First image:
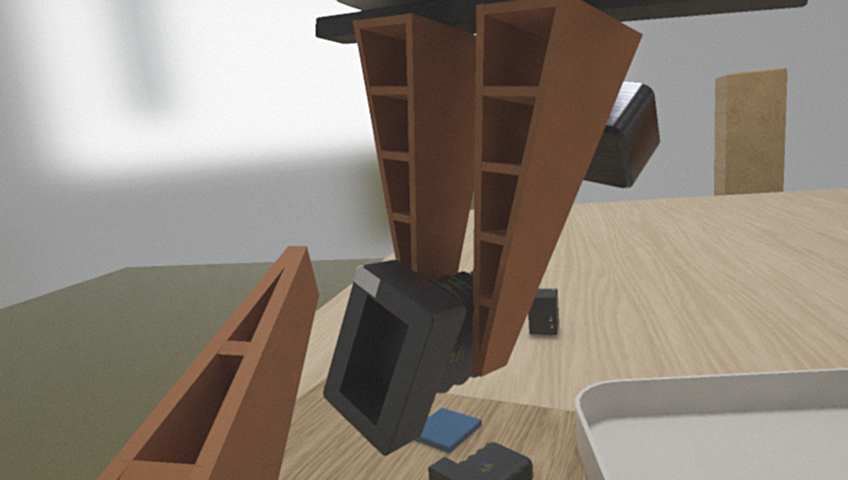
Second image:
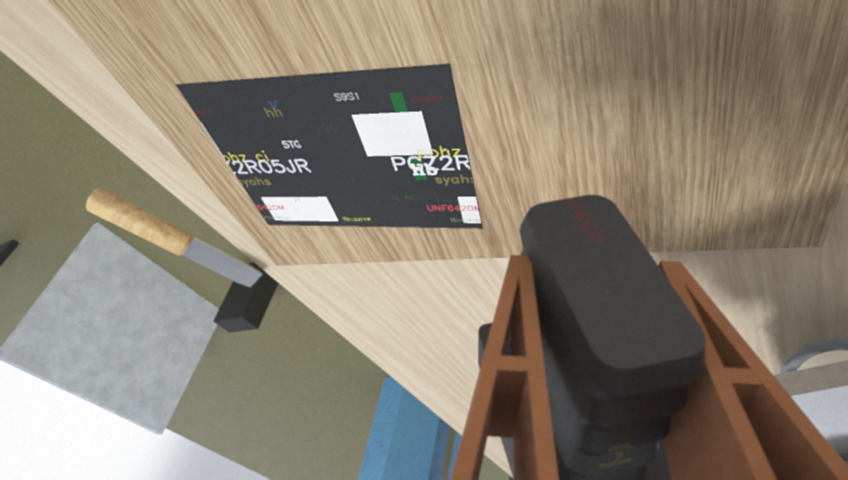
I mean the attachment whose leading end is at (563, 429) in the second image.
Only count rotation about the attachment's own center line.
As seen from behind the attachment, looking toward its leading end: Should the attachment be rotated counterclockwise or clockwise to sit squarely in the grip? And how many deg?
clockwise, 15°

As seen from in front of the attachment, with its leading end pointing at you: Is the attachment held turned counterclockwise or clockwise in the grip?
clockwise

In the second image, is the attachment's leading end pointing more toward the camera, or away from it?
away

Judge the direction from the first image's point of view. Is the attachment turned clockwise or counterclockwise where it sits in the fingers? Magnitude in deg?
clockwise, 15°
